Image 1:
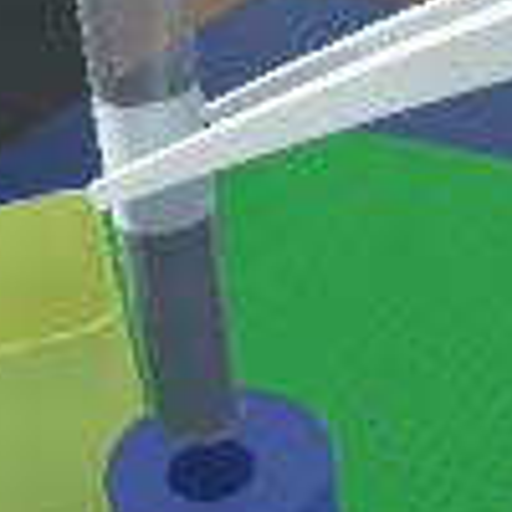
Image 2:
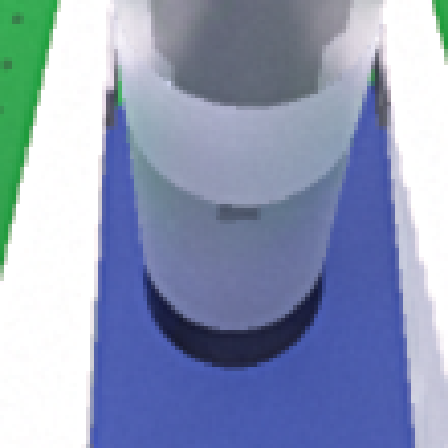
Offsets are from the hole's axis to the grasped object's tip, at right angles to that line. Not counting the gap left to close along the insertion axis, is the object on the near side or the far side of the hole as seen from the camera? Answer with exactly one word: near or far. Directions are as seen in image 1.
far

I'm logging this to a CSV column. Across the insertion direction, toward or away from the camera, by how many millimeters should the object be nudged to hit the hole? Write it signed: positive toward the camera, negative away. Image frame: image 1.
0.9

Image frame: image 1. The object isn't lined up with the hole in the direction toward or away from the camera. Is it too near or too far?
Too far

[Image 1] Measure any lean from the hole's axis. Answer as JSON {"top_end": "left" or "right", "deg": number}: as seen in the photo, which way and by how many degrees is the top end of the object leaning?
{"top_end": "right", "deg": 2}

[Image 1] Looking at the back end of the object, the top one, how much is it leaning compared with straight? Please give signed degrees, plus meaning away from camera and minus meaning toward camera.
+3°

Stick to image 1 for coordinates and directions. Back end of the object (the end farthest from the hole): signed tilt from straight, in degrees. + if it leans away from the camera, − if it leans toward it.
3°

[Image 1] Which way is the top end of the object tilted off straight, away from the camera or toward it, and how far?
Away from the camera, 3 degrees
